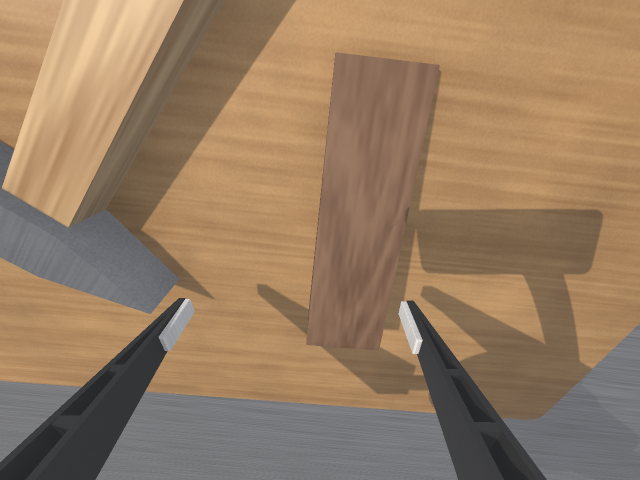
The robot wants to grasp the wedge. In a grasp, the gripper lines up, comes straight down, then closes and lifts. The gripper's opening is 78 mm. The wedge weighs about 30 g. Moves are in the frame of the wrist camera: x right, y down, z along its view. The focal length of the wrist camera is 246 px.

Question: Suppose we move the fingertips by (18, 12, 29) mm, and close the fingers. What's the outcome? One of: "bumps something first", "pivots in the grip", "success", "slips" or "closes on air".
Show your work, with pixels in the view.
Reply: Open fingertips: (260, 313) and (417, 315)
Their height above the table: 9 mm
Way in: clear.
The fingers overlap it by 15 mm from their tips.
Width at the pads: 33 mm
Once gripped, the pads press on it about 5° from head-on.
Weight: about 30 g
Center of mass: (353, 253), 35 mm horizontally from the middle of where it's gripped
The pads can hold that.
Answer: success

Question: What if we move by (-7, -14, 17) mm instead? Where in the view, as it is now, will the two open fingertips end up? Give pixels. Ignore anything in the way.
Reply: (196, 262) and (371, 264)

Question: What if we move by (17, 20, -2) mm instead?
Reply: (235, 360) and (446, 363)

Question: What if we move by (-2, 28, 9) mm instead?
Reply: (200, 367) and (388, 370)

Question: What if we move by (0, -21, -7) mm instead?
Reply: (182, 249) and (406, 251)
